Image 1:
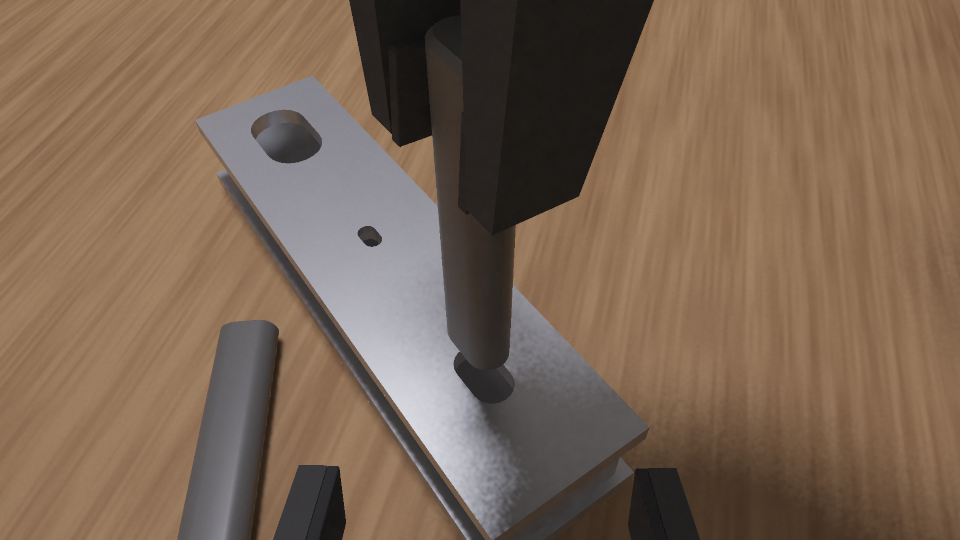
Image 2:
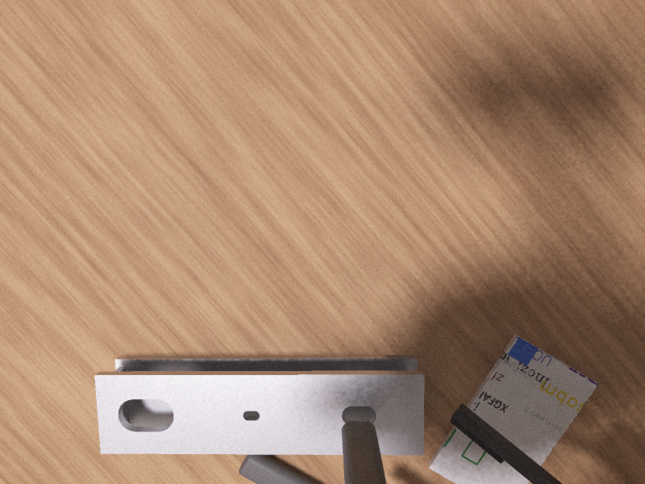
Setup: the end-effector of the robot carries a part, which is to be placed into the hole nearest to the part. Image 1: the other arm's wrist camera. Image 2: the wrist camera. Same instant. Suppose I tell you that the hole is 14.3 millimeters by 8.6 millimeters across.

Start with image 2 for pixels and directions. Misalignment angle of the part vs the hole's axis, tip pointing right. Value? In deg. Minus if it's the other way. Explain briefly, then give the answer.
Tip at (358, 429)
30 mm back along its center line: (364, 474)
If it were straight, that would be at (361, 473)
The difference has a component of 3.2 px right
At about 2.95 px/mm, that's 3.2 / 2.95 = 1.1 mm
Its tail end leans asin(1.1 / 30) = 2° that way, so its tip points left
Answer: -2
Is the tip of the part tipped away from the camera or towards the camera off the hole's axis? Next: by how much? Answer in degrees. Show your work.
Tip at (358, 429)
30 mm back along its center line: (364, 474)
If it were straight, that would be at (361, 473)
The difference has a component of 1.0 px away from the camera
At about 2.76 px/mm, that's 1.0 / 2.76 = 0.4 mm
Its tail end leans asin(0.4 / 30) = 1° that way, so its tip points towards the camera
Answer: Towards, 1°
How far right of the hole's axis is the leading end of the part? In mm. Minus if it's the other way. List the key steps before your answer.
Tip at (358, 429), hole at (359, 415)
Gap along the axis ≈ 10.4 mm
Pushed straight in, it lands at (357, 417)
Its miss has a component of 1.3 px left
Scale that way ≈ 2.39 px/mm
Offset = 1.3 / 2.39 = 0.5 mm
Answer: -0.5
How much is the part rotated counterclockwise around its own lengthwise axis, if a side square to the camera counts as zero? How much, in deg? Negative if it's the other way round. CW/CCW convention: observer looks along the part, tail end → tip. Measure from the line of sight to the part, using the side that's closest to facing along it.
-6
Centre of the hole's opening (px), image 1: (483, 373)
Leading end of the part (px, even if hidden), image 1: (478, 342)
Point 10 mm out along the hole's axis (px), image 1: (482, 344)
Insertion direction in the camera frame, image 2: [0.04, -0.12, 0.99]
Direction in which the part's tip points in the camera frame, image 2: [0.01, -0.13, 0.99]
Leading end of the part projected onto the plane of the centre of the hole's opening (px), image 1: (479, 373)
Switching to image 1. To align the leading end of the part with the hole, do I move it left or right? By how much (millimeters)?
Right, 0.9 mm
